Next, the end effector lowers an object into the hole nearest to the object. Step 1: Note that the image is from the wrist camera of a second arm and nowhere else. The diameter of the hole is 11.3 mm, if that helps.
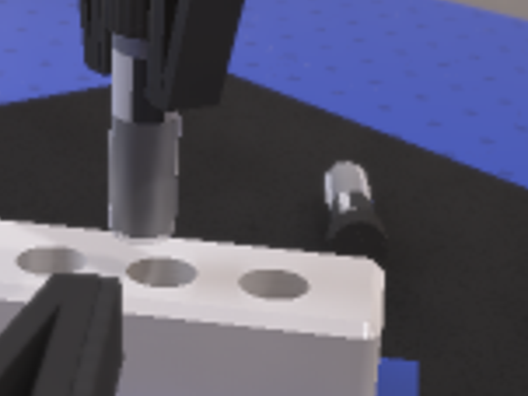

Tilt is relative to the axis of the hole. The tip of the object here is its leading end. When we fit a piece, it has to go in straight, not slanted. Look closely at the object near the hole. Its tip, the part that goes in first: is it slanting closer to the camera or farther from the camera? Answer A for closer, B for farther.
B

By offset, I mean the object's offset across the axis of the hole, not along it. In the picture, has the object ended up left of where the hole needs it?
Yes
